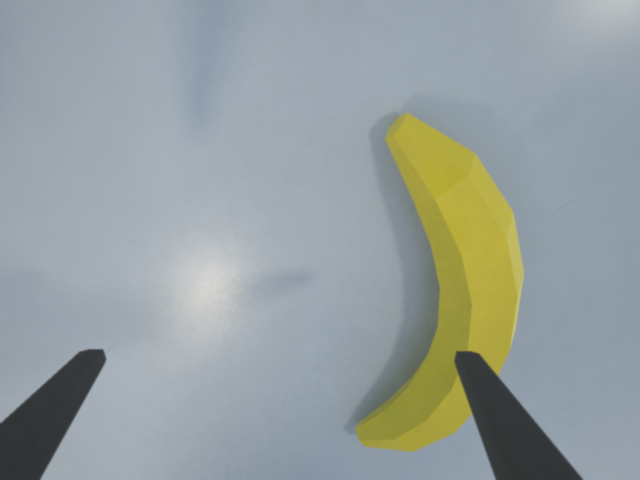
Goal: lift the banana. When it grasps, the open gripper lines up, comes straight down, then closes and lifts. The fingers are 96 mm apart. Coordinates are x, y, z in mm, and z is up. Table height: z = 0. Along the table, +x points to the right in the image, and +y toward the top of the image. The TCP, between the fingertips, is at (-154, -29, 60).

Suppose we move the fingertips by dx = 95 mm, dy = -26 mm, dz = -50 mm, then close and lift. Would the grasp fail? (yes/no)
no

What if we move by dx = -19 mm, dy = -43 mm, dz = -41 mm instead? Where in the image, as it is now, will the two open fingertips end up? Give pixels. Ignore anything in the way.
(127, 365) and (363, 366)

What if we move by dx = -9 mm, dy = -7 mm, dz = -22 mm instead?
(112, 325) and (405, 327)
